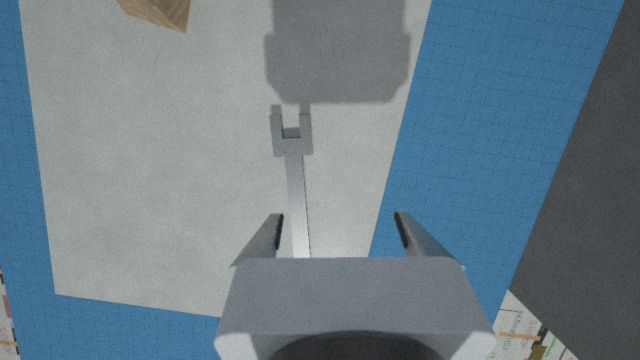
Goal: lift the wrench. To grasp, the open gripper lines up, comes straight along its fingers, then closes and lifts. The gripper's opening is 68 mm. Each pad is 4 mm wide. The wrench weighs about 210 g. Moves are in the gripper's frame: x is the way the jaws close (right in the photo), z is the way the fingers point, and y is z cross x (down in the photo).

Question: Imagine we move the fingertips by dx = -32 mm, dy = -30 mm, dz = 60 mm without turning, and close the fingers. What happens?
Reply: The fingers miss it, and close on air.

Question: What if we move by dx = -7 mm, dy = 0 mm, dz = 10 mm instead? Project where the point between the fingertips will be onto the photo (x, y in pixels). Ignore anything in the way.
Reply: (326, 204)

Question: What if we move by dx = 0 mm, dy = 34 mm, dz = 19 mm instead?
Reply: (336, 230)

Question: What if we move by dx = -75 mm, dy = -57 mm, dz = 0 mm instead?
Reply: (189, 130)

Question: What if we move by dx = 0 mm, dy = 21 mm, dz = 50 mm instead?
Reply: (334, 190)

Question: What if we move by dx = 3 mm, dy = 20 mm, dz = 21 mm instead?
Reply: (340, 215)

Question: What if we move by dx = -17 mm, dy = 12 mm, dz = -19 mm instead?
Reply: (311, 252)

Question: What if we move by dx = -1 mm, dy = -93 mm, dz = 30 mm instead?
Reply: (337, 36)
